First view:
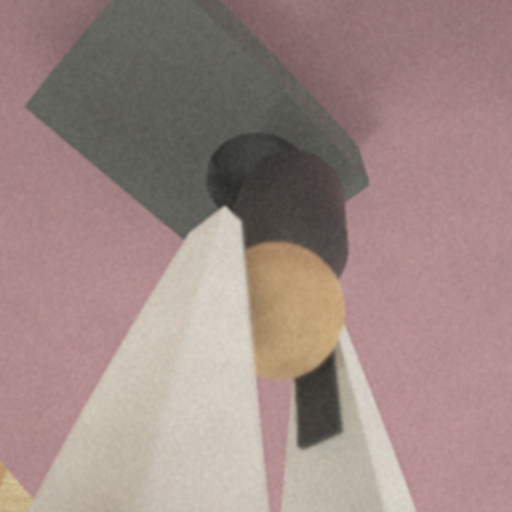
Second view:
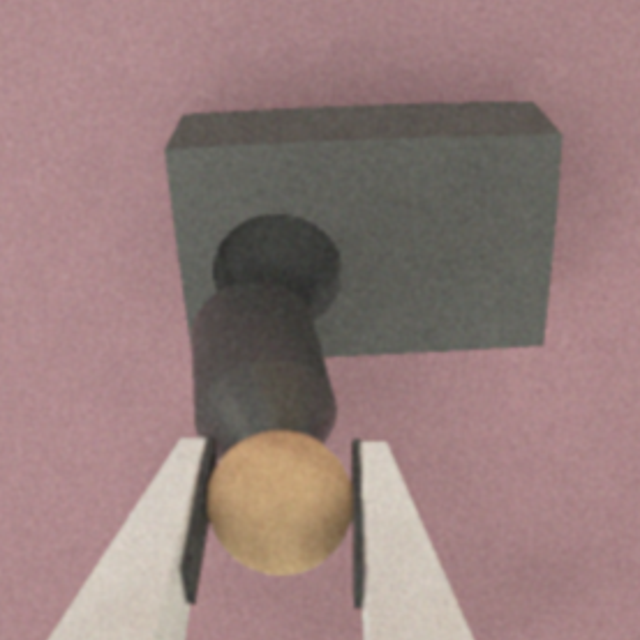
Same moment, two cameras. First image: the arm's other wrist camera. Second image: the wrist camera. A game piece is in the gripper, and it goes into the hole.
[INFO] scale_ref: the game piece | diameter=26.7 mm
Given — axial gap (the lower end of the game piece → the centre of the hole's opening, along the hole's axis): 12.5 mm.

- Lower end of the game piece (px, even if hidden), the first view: (292, 198)
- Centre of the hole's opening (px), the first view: (257, 180)
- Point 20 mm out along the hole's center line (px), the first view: (254, 218)
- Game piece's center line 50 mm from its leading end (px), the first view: (276, 307)
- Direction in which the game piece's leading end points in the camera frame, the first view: [0.09, -0.55, 0.83]
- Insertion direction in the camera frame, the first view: [0.02, -0.65, 0.76]
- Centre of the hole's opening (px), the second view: (277, 273)
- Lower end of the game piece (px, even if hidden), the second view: (252, 335)
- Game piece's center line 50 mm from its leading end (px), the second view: (279, 498)
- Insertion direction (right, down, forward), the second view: [-0.03, -0.45, 0.89]
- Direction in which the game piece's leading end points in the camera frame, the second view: [-0.17, -0.47, 0.87]
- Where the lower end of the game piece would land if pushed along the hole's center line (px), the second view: (256, 305)
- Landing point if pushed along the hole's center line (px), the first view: (292, 176)

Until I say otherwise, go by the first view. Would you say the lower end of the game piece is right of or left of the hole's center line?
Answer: Right

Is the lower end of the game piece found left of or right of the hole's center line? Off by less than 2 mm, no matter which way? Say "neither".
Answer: Right

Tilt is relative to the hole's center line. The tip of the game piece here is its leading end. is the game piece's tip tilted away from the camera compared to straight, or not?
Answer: yes

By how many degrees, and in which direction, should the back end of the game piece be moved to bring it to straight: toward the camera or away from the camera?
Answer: 7°, away from the camera

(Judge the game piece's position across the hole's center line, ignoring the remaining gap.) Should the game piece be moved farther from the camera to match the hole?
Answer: Yes

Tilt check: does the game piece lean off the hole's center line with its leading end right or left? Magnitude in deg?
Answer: Right, 5°

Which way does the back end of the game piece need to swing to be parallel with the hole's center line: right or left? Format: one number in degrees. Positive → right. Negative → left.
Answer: 5
